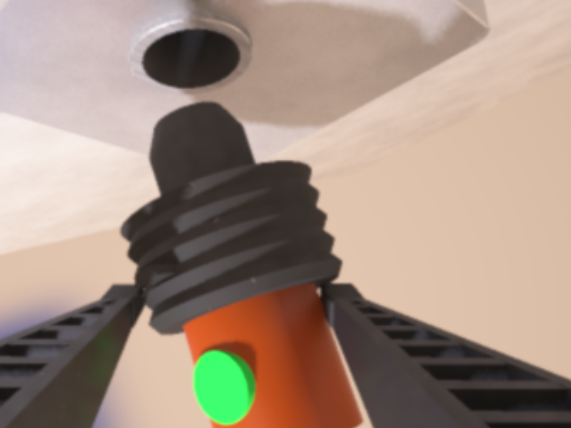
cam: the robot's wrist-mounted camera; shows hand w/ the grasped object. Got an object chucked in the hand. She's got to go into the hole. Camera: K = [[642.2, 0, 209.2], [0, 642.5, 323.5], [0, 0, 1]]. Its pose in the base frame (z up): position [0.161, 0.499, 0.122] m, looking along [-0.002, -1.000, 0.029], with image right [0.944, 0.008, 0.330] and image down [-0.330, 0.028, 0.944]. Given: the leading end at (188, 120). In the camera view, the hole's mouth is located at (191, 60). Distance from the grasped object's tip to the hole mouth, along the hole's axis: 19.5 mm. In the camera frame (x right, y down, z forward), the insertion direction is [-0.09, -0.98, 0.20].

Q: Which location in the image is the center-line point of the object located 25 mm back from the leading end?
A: (214, 199)
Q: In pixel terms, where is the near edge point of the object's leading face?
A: (188, 104)
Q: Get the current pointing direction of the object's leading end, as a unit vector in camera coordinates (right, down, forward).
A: [-0.30, -0.95, 0.09]
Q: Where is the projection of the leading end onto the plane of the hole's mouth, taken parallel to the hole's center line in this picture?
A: (183, 61)
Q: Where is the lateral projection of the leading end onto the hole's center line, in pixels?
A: (196, 120)
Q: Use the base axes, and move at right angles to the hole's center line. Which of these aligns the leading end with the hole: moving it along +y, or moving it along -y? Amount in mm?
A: +y, 0.1 mm
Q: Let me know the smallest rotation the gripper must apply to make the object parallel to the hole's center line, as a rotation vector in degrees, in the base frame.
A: [-6, -12, 1]
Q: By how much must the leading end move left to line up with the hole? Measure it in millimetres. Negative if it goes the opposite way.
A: -2.4
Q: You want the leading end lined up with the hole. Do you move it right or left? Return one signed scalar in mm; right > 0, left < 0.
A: 2.4
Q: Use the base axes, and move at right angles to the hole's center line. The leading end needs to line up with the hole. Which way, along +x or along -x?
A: +x
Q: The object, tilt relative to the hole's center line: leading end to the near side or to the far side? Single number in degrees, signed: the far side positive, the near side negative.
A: -6
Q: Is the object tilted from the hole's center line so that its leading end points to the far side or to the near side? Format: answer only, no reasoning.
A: Near side
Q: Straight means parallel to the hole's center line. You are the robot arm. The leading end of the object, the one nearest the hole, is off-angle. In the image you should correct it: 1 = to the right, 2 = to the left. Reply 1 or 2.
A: 1
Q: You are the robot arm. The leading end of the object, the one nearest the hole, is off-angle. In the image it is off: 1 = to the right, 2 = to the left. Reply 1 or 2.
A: 2
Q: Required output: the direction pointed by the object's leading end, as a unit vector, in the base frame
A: [0.03, -0.12, -0.99]
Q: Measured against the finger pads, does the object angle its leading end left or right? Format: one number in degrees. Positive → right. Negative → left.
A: -18
